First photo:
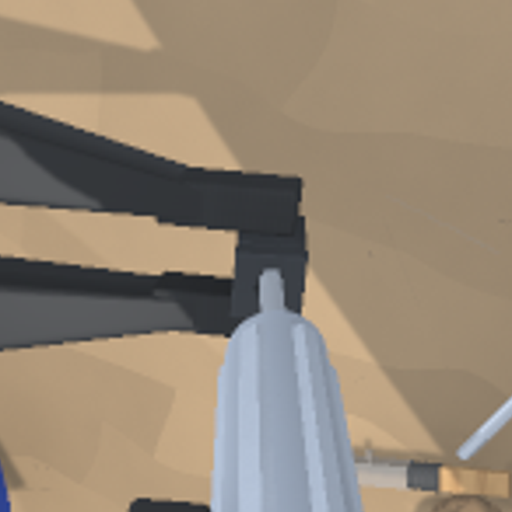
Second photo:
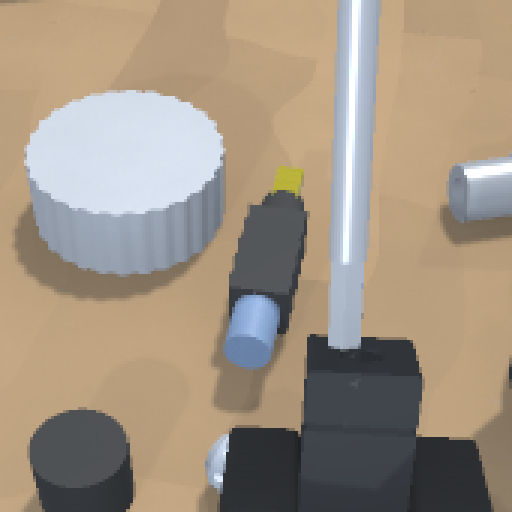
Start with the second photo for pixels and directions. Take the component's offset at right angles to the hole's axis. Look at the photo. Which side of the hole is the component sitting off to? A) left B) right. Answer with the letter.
A

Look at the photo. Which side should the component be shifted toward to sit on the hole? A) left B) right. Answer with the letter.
B

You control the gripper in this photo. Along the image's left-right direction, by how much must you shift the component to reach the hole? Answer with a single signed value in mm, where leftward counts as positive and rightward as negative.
-2.2 mm

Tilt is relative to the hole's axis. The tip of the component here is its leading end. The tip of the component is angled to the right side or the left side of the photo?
It is angled to the right side.
